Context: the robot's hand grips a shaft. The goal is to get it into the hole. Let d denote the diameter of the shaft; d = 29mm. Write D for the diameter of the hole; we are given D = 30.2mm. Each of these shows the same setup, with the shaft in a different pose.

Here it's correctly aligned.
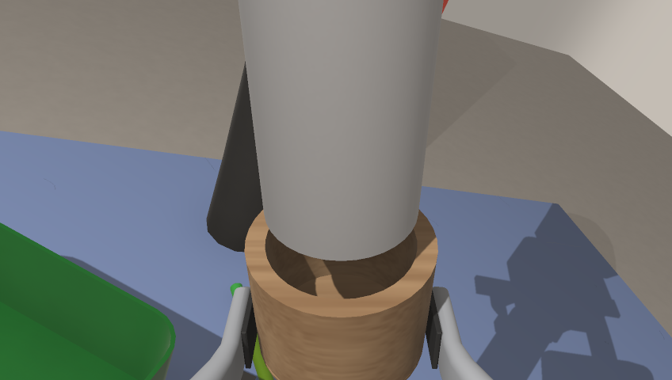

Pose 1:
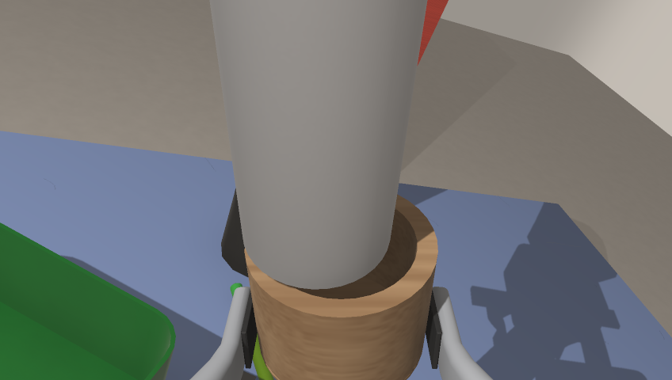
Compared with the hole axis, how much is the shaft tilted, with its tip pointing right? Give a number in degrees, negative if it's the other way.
-2
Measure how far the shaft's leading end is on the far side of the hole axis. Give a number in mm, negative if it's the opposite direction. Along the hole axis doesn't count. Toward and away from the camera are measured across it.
0.6
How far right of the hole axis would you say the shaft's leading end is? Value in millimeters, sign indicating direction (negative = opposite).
-4.7
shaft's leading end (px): (316, 228)
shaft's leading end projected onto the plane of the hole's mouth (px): (317, 238)

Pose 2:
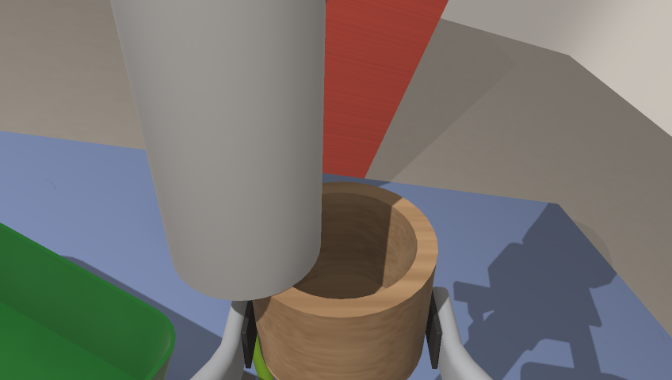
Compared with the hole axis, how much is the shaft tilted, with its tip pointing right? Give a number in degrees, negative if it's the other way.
-2
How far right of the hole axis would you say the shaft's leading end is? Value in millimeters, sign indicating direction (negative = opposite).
-18.5
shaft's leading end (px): (247, 242)
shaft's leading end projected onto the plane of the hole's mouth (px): (247, 245)

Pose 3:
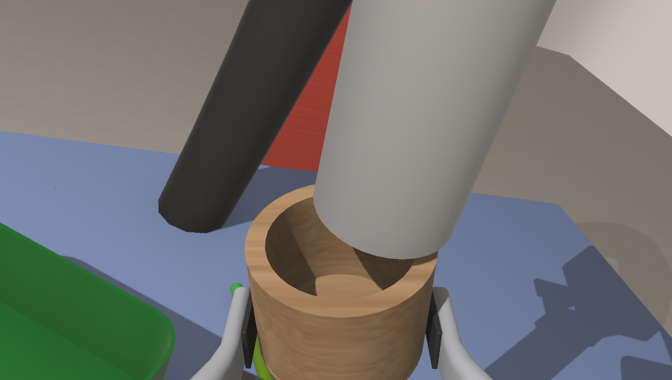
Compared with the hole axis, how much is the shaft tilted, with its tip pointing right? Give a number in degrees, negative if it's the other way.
-11
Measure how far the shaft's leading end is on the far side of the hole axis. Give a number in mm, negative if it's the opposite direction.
5.7
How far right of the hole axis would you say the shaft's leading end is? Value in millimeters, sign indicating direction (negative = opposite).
8.4
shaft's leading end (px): (384, 205)
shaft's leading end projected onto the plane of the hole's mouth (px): (383, 222)

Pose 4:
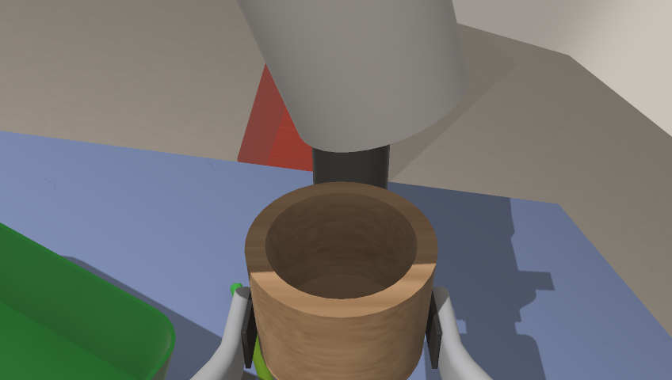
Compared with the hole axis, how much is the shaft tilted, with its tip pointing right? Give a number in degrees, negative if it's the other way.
19
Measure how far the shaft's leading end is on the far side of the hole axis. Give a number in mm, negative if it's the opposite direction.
0.9
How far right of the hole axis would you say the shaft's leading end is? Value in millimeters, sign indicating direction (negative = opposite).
6.3
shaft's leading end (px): (379, 97)
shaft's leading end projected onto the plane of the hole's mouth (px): (372, 237)

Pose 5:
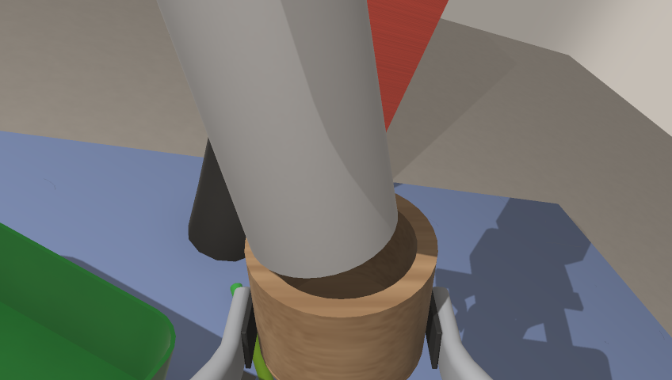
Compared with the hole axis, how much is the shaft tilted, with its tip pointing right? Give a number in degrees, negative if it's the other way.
10
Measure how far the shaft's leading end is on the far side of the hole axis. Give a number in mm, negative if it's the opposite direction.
-0.5
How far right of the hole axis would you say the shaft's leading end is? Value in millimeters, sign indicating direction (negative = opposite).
-3.6
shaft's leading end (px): (322, 222)
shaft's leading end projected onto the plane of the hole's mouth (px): (323, 241)

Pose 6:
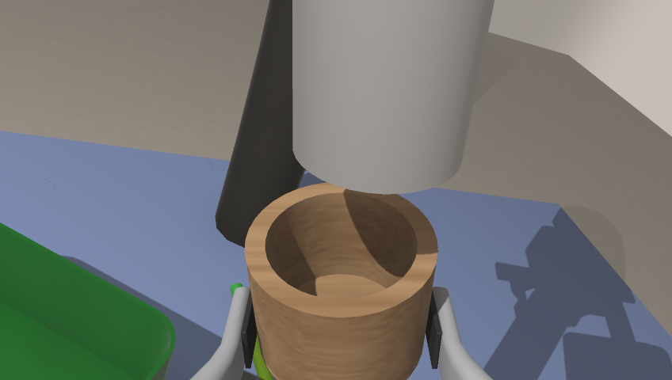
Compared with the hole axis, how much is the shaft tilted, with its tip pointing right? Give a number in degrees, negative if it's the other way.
-3
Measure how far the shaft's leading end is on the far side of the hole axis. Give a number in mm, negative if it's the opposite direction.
-0.3
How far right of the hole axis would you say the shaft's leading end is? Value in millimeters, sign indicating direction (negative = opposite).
6.2
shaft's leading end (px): (377, 147)
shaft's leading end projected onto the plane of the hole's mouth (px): (372, 241)

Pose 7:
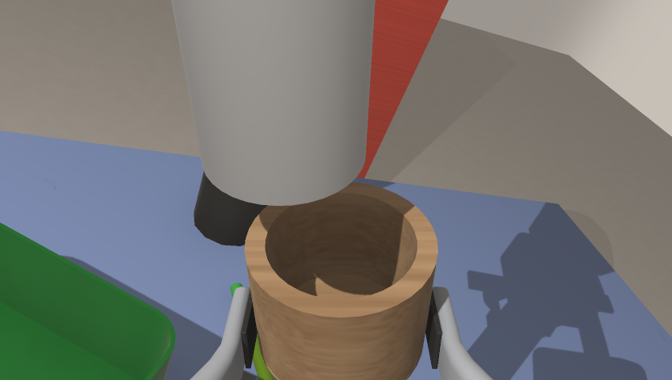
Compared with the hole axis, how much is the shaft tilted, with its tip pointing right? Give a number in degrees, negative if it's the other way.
-1
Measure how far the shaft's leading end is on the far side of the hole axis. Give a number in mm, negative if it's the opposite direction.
2.3
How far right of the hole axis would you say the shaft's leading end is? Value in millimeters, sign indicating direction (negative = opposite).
-9.9
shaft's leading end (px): (284, 151)
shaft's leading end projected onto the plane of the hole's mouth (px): (291, 234)
